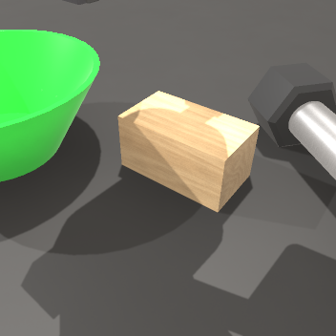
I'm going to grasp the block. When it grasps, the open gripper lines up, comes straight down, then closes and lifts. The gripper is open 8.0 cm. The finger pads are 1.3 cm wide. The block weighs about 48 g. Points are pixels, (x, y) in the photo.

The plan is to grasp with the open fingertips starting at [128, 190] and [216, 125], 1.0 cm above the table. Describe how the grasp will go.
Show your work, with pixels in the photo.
Way in: clear.
The fingers overlap it by 2.3 cm from their tips.
Width at the pads: 3.7 cm
Once gripped, the pads press on it head-on.
Weight: about 48 g
Center of mass: [185, 146], 0.4 cm horizontally from the middle of where it's gripped
The pads can hold that.
Answer: It's held firmly, and lifts cleanly.
